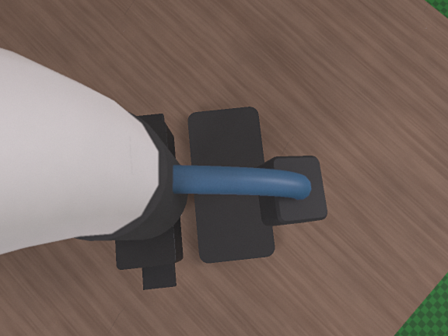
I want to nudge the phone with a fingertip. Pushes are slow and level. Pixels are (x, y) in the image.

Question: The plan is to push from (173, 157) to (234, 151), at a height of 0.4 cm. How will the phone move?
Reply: It slides, and turns clockwise by about 30° (seen from above).
